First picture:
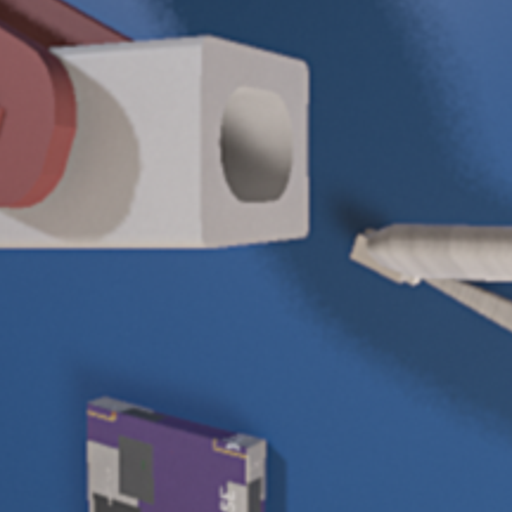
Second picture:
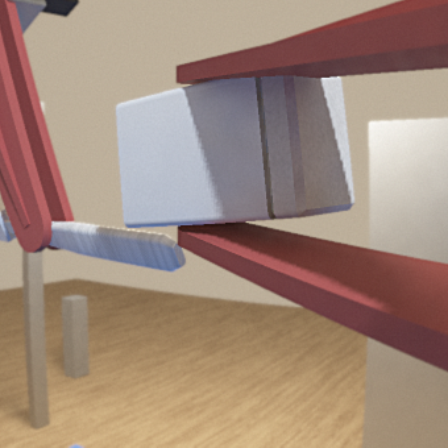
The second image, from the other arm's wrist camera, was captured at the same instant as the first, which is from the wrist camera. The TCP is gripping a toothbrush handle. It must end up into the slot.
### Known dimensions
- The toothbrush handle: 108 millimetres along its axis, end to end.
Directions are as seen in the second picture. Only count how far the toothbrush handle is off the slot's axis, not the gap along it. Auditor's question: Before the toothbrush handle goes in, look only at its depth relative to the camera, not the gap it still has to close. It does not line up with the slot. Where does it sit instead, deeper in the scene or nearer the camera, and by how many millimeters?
Deeper in the scene, 12.2 mm

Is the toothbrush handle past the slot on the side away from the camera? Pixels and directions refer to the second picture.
Yes

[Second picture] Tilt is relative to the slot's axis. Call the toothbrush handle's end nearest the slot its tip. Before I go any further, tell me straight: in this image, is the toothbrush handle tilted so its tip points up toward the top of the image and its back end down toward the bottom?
No

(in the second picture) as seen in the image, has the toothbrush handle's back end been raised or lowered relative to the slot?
it's been raised.

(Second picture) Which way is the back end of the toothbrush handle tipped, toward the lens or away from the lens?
Away from the lens

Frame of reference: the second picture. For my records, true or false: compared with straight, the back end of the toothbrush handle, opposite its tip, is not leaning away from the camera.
False

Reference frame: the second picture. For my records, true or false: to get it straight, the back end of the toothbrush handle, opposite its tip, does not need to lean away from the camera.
True

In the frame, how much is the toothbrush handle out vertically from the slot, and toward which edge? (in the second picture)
20.9 mm, toward the bottom edge

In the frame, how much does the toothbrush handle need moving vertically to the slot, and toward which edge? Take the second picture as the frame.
20.9 mm, toward the top edge

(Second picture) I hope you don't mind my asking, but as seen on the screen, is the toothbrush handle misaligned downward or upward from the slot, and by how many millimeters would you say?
Downward, 20.9 mm
